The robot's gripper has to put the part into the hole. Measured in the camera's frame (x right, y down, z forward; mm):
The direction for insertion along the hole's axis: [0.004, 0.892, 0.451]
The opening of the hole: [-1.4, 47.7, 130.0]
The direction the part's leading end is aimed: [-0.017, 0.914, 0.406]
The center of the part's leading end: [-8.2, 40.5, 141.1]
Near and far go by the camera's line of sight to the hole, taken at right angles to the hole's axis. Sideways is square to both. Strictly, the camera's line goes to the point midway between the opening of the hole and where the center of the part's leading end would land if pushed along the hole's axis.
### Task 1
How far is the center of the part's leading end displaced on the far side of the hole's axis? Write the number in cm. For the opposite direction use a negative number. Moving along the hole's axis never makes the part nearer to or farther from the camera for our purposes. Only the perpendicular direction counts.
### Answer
1.3
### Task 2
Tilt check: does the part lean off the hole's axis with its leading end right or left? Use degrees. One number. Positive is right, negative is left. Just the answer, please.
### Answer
-1
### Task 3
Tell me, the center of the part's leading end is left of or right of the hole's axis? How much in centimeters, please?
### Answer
left, 0.6 cm
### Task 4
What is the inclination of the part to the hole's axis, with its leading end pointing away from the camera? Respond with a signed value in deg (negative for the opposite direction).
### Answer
-3
